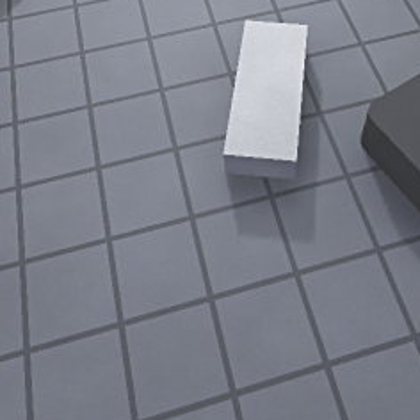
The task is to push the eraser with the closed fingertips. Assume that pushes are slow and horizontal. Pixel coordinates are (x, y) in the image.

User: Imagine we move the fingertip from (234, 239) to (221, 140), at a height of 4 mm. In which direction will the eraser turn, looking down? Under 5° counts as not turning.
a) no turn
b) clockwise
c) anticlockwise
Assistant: b
